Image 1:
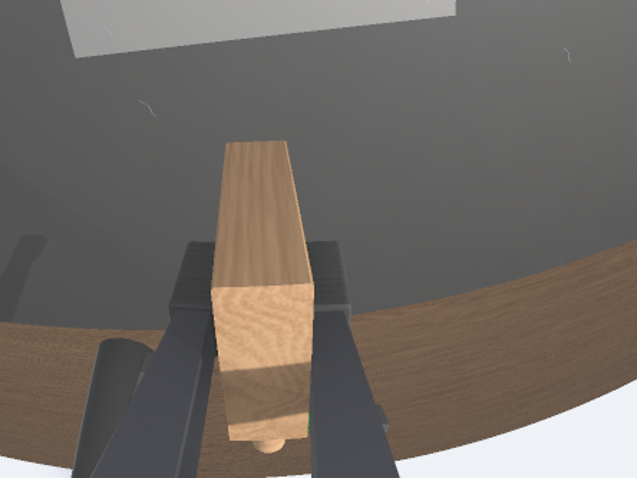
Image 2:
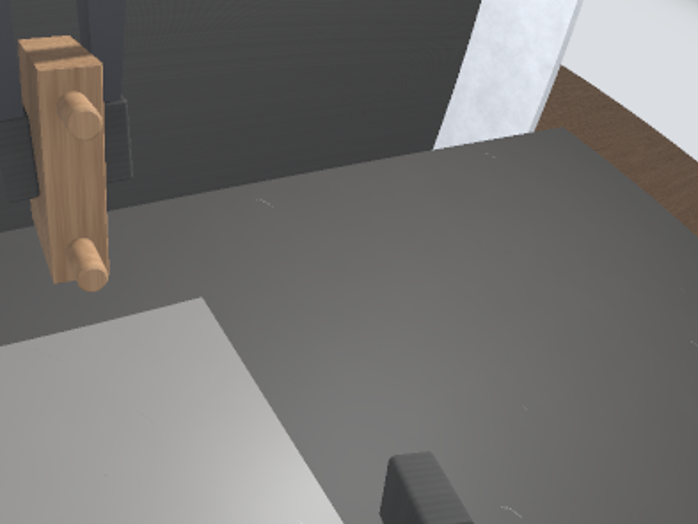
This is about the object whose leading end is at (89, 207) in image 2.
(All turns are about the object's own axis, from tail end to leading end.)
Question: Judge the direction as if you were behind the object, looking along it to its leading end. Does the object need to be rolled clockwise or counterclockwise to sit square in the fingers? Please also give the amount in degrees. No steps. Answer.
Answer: clockwise, 4°
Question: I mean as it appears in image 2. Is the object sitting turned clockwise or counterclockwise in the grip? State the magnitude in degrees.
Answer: clockwise, 4°
